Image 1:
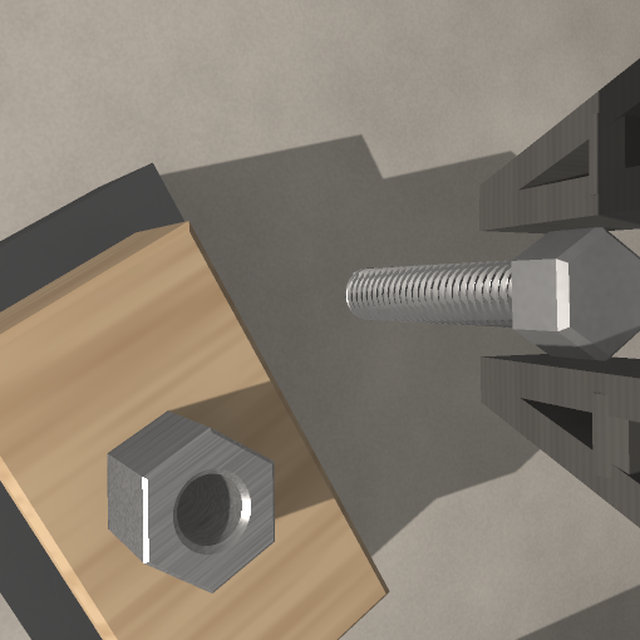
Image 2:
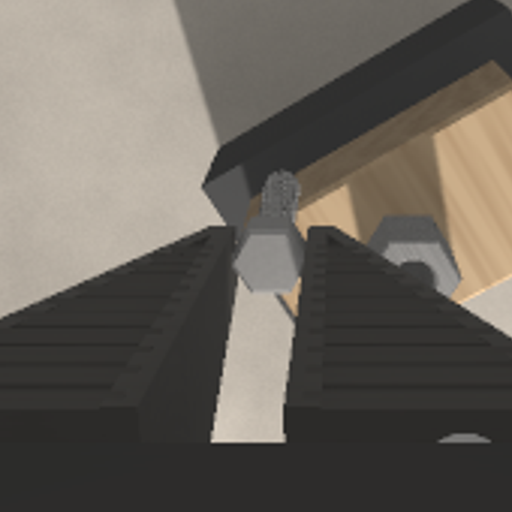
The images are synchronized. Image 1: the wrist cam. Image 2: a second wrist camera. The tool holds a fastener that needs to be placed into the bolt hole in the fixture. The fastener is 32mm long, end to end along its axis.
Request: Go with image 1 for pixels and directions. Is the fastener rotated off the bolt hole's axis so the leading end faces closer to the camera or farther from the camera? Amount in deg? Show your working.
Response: Leading end at (365, 293)
30 mm back along its center line: (589, 294)
If it were straight, that would be at (589, 294)
The difference has a component of 0.6 px closer to the camera
At about 9.47 px/mm, that's 0.6 / 9.47 = 0.1 mm
Its back end leans asin(0.1 / 30) = 0° that way
So: 0°
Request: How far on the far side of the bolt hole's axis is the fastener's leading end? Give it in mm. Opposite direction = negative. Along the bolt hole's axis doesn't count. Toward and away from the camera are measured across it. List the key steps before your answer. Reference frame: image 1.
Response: Image 1: leading end at (365, 293), bolt hole at (212, 511)
Image 2: leading end at (282, 186), bolt hole at (413, 281)
Let g be the gap along the axis, d the offset away from image 1's camera, and s the offset downward in image 1
s ≈ -26.7 mm
In image 1 it looks 2.6 mm out along the axis: 0.47 g + 0.83 d + 0.29 s = 2.6
In image 2 it looks -19.7 mm out along the axis: 0.43 g - 0.8 d + 0.42 s = -19.7
Solving: g = 1.7 mm, d = 11.5 mm
So: +11.5
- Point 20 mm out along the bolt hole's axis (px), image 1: (312, 574)
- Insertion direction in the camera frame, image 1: [-0.42, 0.02, 0.91]
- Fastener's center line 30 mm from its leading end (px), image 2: (270, 258)
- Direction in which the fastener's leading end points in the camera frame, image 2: [0.00, -0.31, 0.95]
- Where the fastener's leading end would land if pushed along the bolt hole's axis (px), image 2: (282, 183)
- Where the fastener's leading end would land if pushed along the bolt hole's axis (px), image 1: (357, 293)
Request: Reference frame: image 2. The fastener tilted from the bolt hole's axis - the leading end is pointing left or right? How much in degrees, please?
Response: 0°
